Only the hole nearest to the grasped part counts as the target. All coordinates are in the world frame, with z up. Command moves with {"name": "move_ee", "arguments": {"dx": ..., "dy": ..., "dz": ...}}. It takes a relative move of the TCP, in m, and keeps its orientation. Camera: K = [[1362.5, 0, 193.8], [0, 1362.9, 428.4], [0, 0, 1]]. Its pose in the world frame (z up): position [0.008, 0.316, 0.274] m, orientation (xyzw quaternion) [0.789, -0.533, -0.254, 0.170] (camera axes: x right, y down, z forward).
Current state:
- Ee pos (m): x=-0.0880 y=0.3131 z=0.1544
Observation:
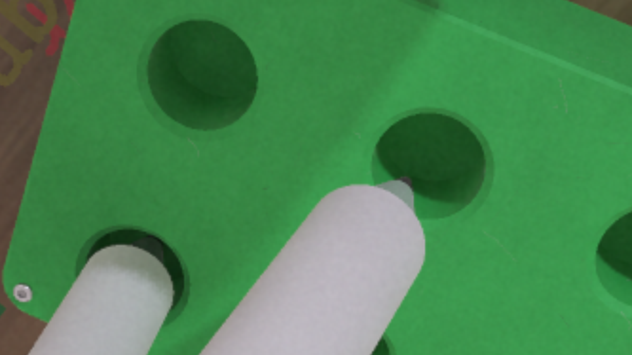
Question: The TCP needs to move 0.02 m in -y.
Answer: {"name": "move_ee", "arguments": {"dx": 0.0000, "dy": -0.0200, "dz": 0.0000}}
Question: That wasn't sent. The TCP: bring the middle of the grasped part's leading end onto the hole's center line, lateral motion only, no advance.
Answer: {"name": "move_ee", "arguments": {"dx": -0.0058, "dy": -0.0044, "dz": 0.0000}}
